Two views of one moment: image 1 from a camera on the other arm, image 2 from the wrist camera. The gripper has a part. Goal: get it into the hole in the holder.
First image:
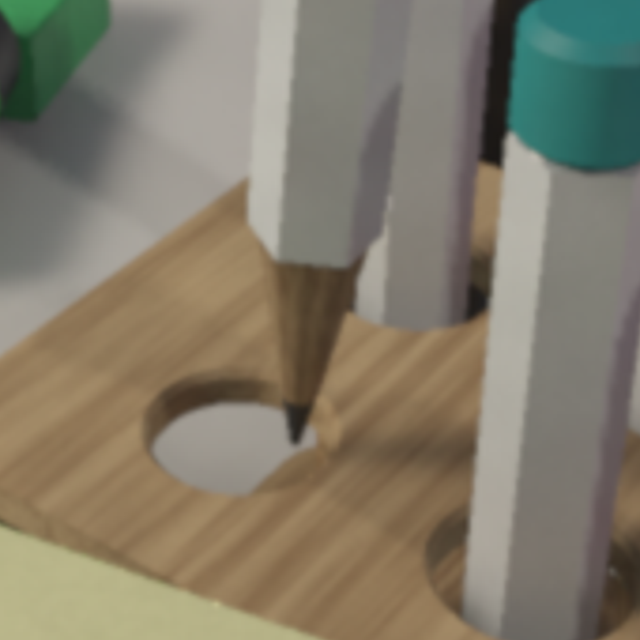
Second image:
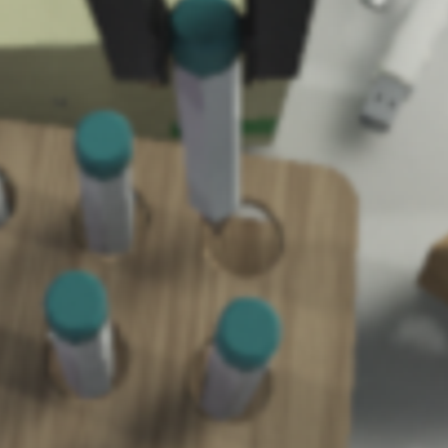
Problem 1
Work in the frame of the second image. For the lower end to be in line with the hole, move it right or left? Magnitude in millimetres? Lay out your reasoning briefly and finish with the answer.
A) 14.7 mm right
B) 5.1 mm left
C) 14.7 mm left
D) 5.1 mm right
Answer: Lower end at (217, 235), hole at (243, 237)
Gap along the axis ≈ 0.8 mm
Pushed straight in, it lands at (217, 236)
Its miss has a component of 25.2 px left
Scale that way ≈ 4.95 px/mm
Offset = 25.2 / 4.95 = 5.1 mm
Answer: D

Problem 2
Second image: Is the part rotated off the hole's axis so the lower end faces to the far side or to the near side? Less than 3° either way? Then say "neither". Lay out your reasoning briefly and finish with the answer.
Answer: Lower end at (217, 235)
50 mm back along its center line: (211, 137)
If it were straight, that would be at (235, 151)
The difference has a component of 7.7 px to the far side
At about 5.67 px/mm, that's 7.7 / 5.67 = 1.4 mm
Its back end leans asin(1.4 / 50) = 2° that way, so its lower end points to the near side
Answer: neither

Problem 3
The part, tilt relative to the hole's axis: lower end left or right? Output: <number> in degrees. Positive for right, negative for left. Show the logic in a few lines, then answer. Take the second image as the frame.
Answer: Lower end at (217, 235)
50 mm back along its center line: (211, 137)
If it were straight, that would be at (235, 151)
The difference has a component of 27.0 px left
At about 6.04 px/mm, that's 27.0 / 6.04 = 4.5 mm
Its back end leans asin(4.5 / 50) = 5° that way, so its lower end points right
Answer: 5
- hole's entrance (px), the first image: (240, 427)
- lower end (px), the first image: (295, 441)
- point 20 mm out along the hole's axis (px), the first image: (241, 231)
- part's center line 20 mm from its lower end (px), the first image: (312, 254)
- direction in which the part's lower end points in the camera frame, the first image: [-0.01, 0.80, 0.60]
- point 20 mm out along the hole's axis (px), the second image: (251, 208)
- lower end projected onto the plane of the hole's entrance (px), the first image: (295, 448)

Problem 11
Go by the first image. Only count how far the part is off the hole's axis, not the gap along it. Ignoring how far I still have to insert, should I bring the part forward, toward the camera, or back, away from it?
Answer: I should bring it back.

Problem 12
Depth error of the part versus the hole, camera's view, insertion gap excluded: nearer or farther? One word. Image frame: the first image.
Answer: nearer
